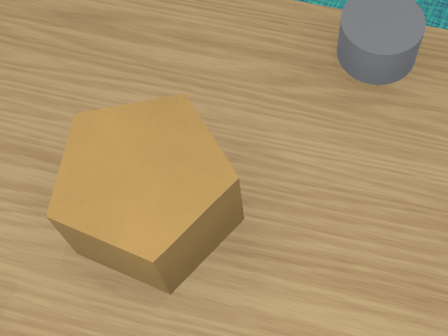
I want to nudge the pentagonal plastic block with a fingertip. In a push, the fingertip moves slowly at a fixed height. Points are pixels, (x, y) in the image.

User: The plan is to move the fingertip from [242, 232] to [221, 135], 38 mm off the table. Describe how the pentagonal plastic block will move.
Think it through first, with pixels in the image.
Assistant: In the image, it goes mostly up.
The center of mass is at [149, 192]. Projected to the push's height, it's at [142, 174].
The push's line passes right of the center of mass.
Pushing up, right of the center of mass, turns it counterclockwise.
Answer: It slides, and turns counterclockwise by about 35° (seen from above).
